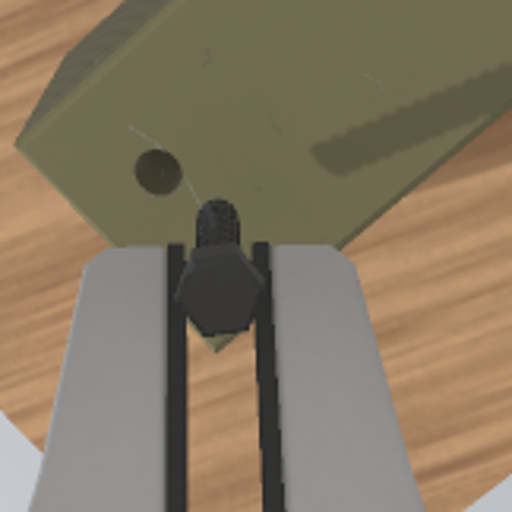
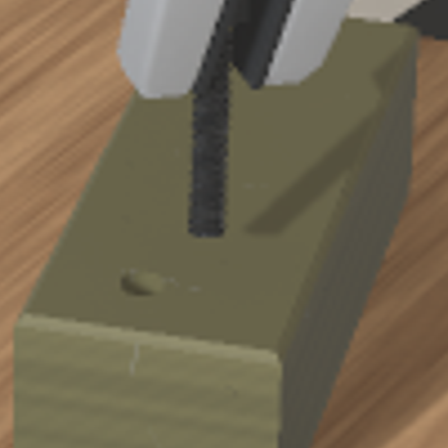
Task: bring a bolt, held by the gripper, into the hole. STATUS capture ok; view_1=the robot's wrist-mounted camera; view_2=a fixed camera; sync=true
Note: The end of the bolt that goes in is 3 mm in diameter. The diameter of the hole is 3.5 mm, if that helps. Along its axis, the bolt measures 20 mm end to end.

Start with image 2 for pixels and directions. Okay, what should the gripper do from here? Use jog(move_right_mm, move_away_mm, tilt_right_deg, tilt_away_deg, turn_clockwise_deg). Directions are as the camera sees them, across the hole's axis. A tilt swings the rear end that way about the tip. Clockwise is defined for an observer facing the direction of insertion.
jog(-4.8, -1.6, -1, -18, 0)
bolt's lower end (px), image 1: (217,220)
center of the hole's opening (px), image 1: (158,172)
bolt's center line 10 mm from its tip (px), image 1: (218,255)
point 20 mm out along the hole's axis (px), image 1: (96,318)
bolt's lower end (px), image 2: (206,233)
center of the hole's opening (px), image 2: (142,284)
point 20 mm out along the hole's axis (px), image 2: (147,59)
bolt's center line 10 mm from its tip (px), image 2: (211,106)
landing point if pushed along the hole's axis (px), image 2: (205,274)
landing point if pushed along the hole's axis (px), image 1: (226,194)
